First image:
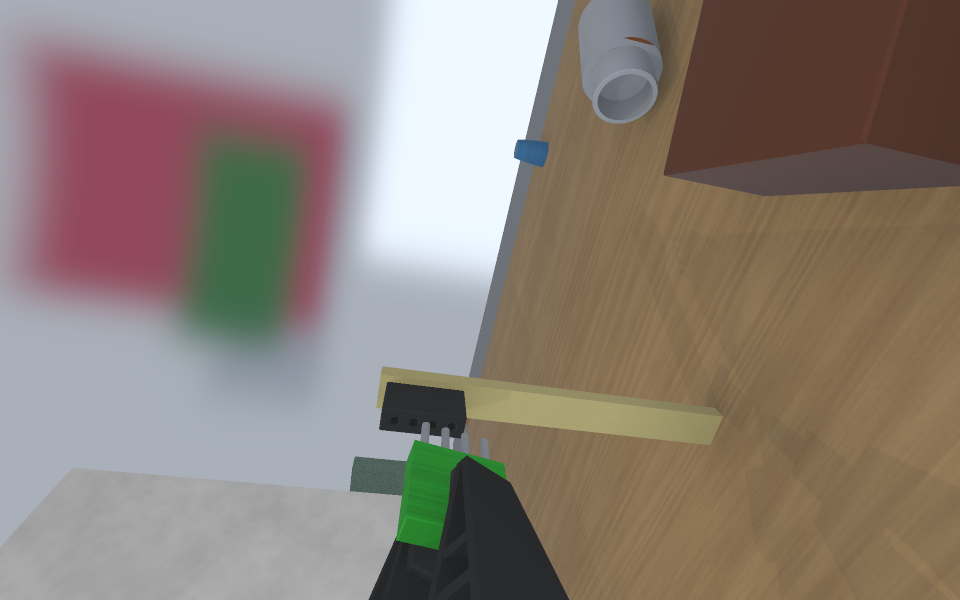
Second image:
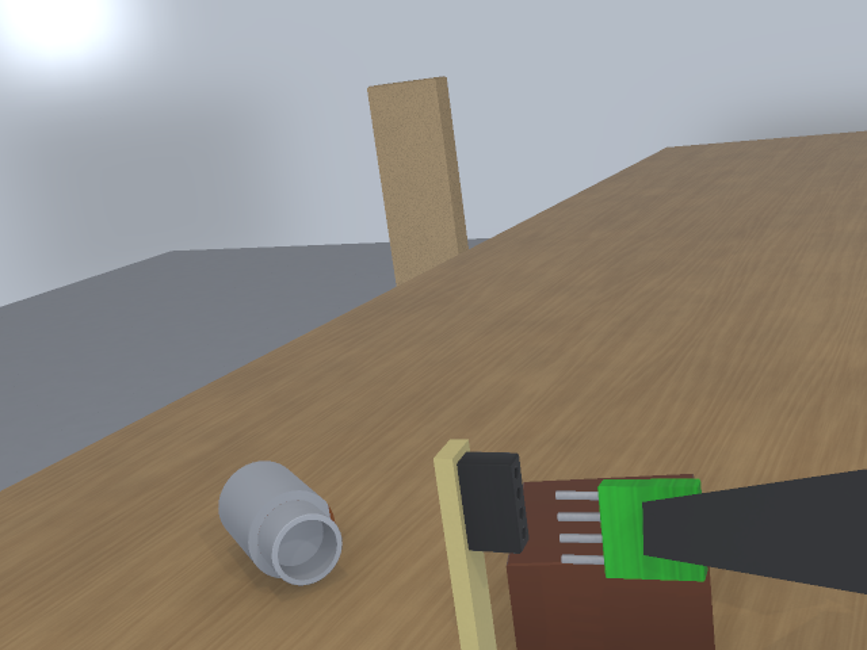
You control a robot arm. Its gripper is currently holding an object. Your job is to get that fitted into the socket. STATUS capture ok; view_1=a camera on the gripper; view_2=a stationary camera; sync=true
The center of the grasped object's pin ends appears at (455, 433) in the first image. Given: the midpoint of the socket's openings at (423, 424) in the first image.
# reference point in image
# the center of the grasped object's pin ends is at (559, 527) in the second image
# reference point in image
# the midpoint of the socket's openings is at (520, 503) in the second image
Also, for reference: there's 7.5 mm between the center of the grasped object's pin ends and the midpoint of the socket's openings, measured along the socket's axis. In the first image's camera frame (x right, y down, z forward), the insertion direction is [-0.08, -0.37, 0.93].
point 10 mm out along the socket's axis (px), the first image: (421, 449)
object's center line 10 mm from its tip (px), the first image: (455, 460)
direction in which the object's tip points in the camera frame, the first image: [-0.06, -0.34, 0.94]
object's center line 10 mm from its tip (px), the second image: (602, 528)
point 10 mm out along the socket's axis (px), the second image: (562, 505)
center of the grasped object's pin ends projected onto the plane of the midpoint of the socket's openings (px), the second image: (528, 525)
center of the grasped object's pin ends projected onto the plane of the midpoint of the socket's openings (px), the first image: (454, 415)

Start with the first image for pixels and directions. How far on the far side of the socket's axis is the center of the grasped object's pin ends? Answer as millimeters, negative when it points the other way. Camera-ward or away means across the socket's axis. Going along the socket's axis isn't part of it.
-2.6

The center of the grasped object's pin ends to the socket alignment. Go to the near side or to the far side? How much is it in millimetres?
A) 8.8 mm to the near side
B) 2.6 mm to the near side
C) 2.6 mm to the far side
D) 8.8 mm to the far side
C

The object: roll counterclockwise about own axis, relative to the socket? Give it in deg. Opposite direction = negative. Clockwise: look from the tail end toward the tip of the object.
-9

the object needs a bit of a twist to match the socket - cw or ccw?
ccw

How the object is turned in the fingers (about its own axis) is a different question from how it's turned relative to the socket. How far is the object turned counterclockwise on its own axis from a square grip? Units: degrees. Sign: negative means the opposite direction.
19

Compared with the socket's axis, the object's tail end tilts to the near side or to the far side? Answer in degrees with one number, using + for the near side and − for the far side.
1

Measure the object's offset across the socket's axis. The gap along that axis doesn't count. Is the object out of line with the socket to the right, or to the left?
right

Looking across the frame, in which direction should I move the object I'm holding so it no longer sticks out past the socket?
To the left.

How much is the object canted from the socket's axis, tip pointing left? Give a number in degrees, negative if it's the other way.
-1

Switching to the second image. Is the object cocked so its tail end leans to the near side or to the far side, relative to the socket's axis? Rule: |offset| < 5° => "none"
none
